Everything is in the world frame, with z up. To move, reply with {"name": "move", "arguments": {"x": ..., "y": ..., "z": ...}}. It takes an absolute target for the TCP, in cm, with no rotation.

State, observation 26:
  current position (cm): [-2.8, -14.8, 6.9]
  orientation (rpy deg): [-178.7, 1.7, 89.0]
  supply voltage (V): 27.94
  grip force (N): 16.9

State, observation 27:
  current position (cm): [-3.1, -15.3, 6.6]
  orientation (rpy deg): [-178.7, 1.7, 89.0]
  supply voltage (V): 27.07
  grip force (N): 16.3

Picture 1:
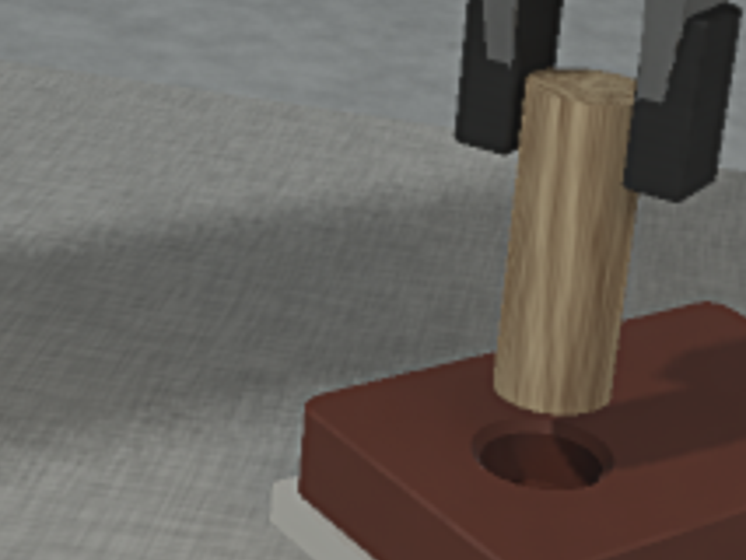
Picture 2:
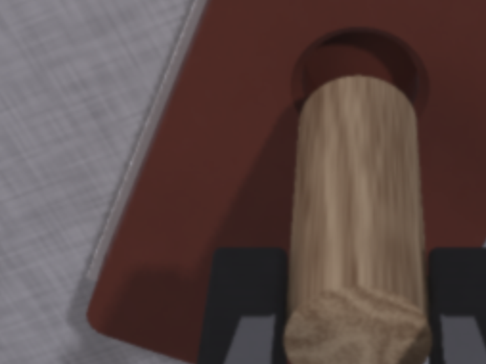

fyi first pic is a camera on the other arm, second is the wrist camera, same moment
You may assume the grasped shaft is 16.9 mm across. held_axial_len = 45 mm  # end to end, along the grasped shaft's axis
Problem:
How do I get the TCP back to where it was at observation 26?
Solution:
{"name": "move", "arguments": {"x": -2.8, "y": -14.8, "z": 6.9}}

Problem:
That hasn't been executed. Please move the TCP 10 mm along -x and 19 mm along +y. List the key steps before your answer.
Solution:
Now at [-3.1, -15.3, 6.6]
Move by [-1.0, 1.9, 0.0]
x: -3.1 - 1.0 = -4.1
y: -15.3 + 1.9 = -13.4
z: 6.6 + 0.0 = 6.6
Answer: {"name": "move", "arguments": {"x": -4.1, "y": -13.4, "z": 6.6}}

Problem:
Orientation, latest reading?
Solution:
[-178.7, 1.7, 89.0]

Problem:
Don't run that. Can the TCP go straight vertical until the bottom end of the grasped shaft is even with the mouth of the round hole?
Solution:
{"name": "move", "arguments": {"x": -3.1, "y": -15.3, "z": 5.5}}
